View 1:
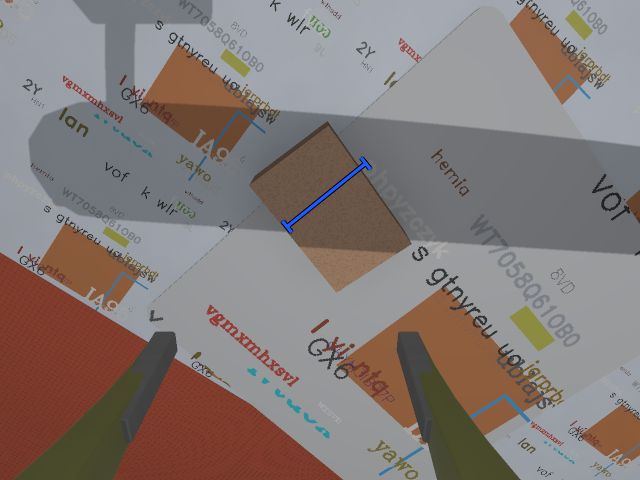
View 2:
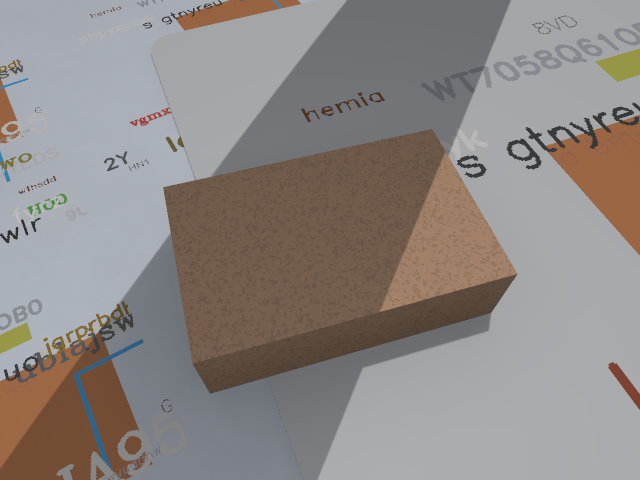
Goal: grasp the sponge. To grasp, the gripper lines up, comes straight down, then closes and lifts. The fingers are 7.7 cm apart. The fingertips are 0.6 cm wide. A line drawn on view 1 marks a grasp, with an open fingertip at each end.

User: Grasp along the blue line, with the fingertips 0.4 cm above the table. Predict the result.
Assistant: It's held firmly, and lifts cleanly.
